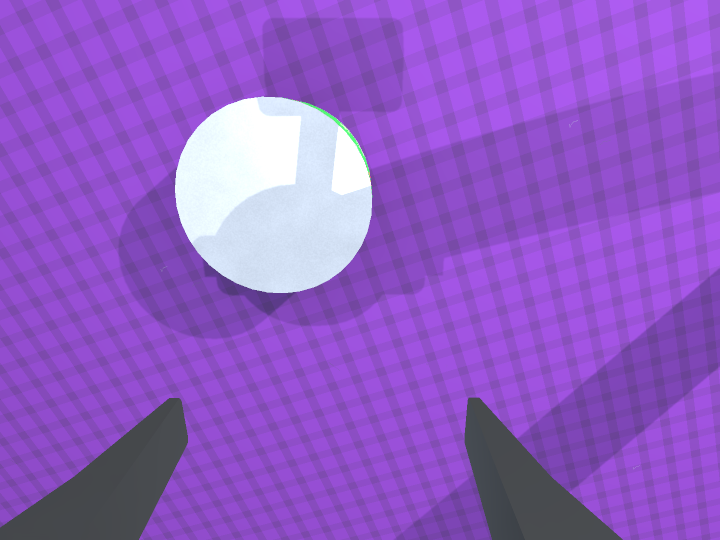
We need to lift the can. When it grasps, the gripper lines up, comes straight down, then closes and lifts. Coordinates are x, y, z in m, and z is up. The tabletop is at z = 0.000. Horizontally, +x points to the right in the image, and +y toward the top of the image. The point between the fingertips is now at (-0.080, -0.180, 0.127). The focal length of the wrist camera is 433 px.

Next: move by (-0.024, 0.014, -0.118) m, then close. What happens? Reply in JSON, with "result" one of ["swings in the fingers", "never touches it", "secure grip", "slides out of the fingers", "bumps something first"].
{"result": "bumps something first"}

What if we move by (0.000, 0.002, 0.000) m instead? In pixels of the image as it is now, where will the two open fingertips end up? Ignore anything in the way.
(184, 414) and (466, 413)

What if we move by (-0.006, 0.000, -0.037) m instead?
(210, 347) and (424, 346)

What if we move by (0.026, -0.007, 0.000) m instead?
(283, 441) and (560, 440)

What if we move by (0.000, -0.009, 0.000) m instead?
(189, 445) and (463, 445)
